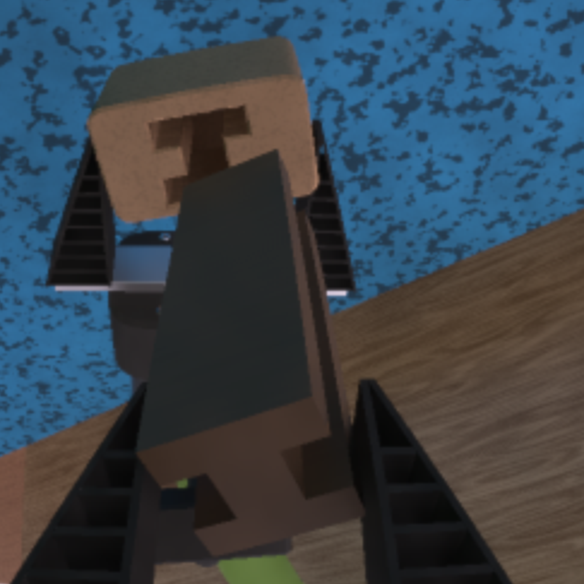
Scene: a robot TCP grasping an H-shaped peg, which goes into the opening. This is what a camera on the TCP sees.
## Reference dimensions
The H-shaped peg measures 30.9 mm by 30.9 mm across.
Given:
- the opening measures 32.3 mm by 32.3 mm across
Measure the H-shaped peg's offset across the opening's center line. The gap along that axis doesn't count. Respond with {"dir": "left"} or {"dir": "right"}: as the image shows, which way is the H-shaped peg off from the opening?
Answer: {"dir": "right"}

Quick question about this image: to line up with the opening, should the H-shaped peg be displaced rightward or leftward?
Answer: It should be displaced leftward.

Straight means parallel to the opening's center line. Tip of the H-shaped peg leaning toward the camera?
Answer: No

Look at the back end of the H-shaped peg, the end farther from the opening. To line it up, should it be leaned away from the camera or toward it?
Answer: Away

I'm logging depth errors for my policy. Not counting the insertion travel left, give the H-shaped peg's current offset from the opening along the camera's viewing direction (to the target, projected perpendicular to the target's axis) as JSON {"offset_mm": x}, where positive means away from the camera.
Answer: {"offset_mm": 5.4}

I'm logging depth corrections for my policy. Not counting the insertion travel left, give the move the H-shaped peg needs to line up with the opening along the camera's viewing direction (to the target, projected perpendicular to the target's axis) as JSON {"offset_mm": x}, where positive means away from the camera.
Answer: {"offset_mm": -5.4}

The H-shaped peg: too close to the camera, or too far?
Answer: Too far

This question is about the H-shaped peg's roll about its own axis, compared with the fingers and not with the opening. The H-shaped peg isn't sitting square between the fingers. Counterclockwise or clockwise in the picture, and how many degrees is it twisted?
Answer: Counterclockwise, 21.8°

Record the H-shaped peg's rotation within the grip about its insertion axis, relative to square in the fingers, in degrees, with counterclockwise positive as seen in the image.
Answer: +21.8°

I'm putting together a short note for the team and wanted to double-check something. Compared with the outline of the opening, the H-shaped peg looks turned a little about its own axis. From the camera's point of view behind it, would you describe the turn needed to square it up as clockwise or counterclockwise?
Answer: Clockwise
